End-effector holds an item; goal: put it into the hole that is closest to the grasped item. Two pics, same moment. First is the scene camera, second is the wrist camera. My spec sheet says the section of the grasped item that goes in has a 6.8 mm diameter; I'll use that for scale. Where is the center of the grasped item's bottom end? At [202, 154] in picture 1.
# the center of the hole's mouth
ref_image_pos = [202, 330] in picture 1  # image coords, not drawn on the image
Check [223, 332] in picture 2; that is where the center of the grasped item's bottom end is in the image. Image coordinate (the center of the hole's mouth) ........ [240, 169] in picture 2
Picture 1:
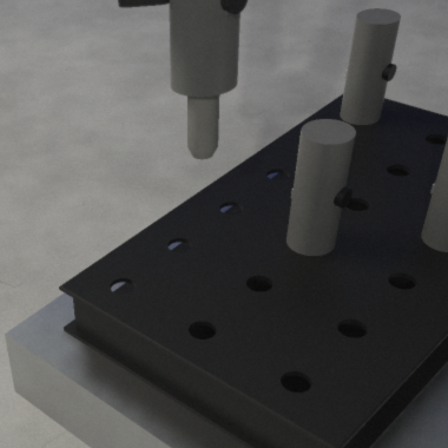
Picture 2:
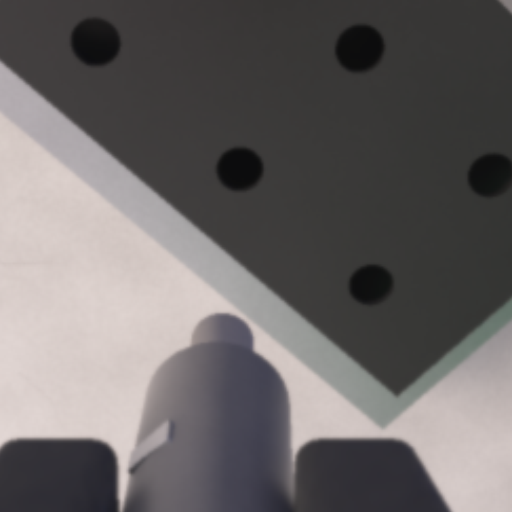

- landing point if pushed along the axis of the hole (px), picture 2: [228, 162]
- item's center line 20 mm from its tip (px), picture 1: [203, 68]
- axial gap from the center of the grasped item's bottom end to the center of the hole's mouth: 53 mm

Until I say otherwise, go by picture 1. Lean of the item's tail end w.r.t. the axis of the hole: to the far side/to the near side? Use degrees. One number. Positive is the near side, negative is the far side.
-3
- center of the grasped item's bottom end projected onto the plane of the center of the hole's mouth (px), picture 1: [195, 327]
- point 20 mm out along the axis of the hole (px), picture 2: [239, 221]
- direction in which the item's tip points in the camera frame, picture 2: [0.02, -0.36, 0.93]

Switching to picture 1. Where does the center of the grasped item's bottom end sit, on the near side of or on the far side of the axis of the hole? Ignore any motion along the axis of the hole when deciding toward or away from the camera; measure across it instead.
far side

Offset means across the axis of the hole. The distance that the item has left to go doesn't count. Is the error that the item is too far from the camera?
Yes

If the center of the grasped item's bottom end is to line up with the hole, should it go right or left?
right

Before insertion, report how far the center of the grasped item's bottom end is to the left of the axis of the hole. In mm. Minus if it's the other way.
2
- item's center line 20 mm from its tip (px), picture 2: [215, 425]
